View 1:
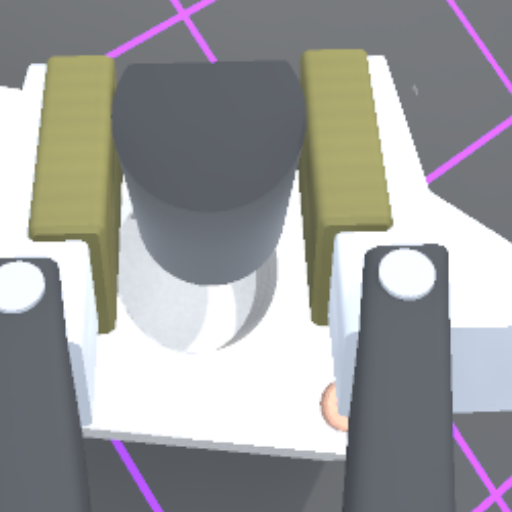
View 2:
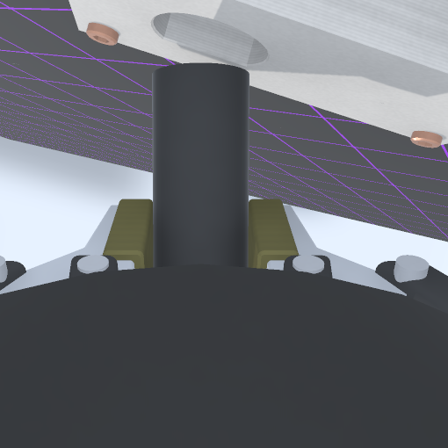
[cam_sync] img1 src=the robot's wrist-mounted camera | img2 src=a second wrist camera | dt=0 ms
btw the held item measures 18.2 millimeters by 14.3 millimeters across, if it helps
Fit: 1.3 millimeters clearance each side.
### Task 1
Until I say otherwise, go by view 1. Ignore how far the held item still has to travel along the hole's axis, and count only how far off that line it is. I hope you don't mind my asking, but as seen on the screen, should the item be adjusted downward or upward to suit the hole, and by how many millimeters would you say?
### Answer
Downward, 5.9 mm
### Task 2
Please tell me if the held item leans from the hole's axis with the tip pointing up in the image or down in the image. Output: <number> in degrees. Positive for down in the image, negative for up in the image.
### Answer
1
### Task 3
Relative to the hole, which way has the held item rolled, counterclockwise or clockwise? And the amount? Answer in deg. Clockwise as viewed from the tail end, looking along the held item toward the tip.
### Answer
Counterclockwise, 7 degrees
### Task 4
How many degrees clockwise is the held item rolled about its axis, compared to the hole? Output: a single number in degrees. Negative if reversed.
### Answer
-7
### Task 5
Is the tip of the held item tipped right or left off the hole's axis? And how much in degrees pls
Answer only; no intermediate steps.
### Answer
Right, 16 degrees
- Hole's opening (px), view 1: (199, 264)
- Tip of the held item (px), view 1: (211, 210)
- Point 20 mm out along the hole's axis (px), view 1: (246, 236)
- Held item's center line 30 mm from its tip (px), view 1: (209, 143)
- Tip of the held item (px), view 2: (200, 75)
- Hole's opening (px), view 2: (210, 42)
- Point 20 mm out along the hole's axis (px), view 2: (179, 153)
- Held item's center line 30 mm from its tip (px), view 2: (200, 237)
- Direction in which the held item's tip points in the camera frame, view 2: [0.00, -1.00, -0.09]
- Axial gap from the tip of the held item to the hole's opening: 4.5 mm
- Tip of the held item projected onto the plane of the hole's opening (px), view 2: (207, 52)
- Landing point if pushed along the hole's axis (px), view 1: (201, 217)
